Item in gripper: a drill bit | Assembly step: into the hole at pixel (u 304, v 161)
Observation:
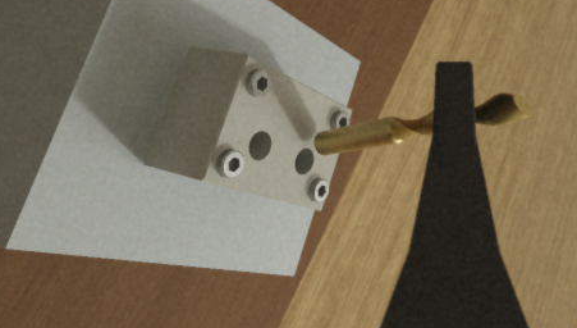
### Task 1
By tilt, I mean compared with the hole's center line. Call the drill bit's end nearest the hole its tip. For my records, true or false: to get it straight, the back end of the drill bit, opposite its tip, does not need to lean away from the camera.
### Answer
False
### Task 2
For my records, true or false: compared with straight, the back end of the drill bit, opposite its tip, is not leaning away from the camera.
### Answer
True
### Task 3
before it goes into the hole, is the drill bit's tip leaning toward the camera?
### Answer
no
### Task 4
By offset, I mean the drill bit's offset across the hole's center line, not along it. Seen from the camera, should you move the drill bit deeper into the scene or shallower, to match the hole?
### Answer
Shallower
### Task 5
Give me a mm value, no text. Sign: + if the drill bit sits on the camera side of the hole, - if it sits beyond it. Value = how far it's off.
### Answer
-2.2
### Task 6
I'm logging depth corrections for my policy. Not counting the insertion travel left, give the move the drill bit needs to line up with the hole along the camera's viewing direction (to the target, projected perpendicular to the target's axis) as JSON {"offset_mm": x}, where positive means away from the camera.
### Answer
{"offset_mm": -2.2}
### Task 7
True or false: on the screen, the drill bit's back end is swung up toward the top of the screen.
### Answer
True
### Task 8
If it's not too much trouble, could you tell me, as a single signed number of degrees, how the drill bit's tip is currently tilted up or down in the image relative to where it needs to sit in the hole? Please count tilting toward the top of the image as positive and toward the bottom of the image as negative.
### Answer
-14°
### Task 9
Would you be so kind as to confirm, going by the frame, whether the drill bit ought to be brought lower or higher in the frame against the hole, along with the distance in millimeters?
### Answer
Lower, 5.9 mm
